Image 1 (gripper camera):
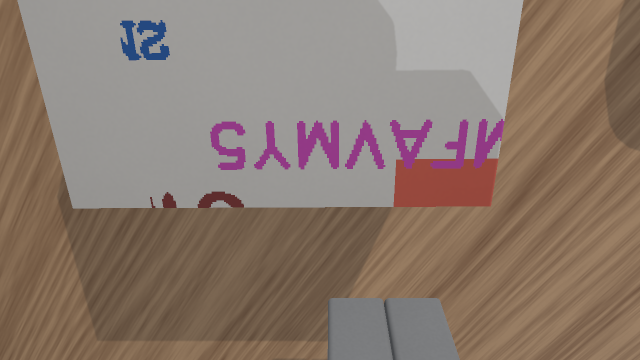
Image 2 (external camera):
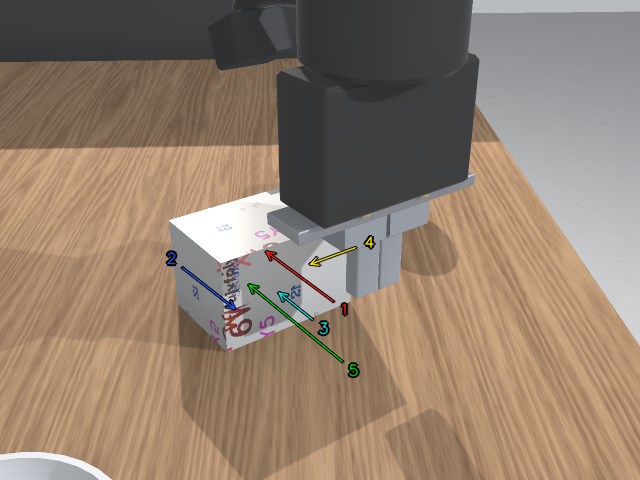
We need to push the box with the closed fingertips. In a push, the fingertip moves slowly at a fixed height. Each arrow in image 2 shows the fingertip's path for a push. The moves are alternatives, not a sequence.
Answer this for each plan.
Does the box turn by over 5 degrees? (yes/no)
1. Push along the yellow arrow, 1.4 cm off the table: no
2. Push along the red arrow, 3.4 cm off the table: no
